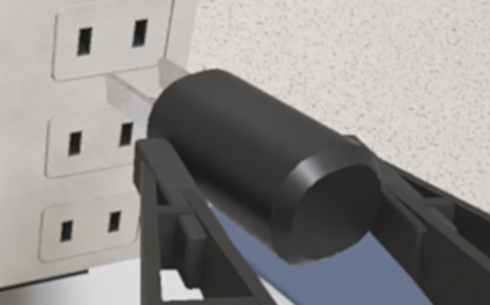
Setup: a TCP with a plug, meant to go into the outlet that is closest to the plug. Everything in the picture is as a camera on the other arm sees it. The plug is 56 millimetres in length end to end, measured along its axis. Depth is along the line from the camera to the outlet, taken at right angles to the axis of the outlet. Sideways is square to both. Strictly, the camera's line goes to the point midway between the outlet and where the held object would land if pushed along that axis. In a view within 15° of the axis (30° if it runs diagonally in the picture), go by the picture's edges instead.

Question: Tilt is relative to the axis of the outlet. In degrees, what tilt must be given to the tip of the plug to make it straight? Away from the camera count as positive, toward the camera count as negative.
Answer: -12°

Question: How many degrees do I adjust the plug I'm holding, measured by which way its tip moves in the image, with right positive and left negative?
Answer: 18°

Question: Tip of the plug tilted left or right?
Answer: Left
